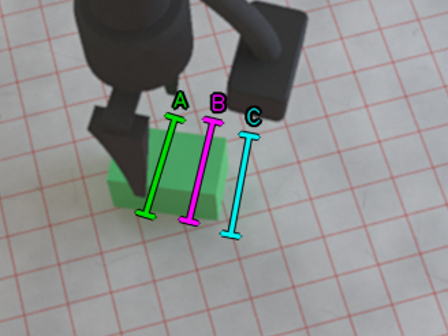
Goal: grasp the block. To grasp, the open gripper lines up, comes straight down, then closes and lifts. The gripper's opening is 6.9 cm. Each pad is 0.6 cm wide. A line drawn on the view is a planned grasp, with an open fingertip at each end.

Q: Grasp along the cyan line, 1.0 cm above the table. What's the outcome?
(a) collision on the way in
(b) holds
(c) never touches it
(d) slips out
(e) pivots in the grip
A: c
